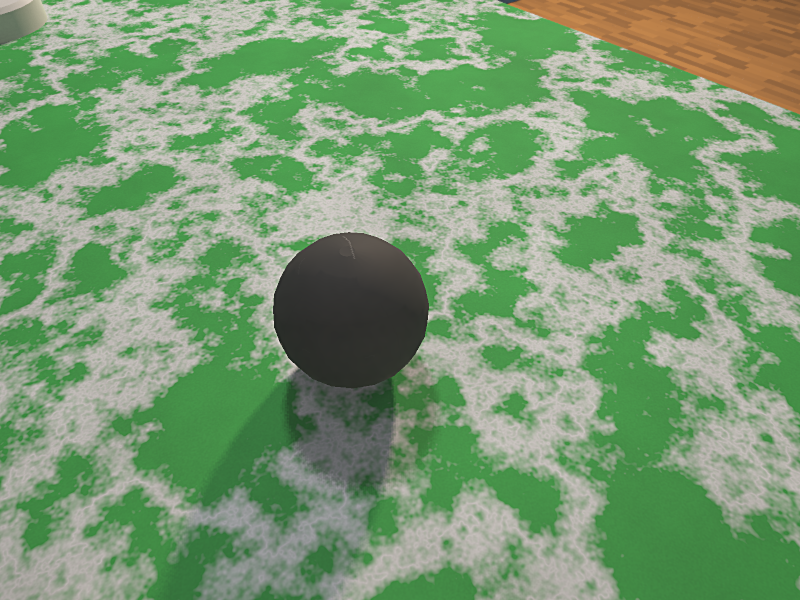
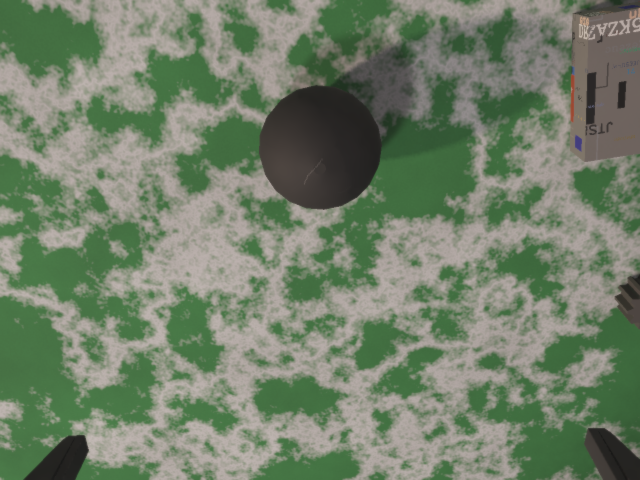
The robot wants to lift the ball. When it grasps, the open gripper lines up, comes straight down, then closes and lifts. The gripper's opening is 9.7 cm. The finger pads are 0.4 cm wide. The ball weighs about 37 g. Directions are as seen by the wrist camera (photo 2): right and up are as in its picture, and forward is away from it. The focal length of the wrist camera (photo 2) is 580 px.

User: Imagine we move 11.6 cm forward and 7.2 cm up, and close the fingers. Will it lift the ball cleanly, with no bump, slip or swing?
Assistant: Yes
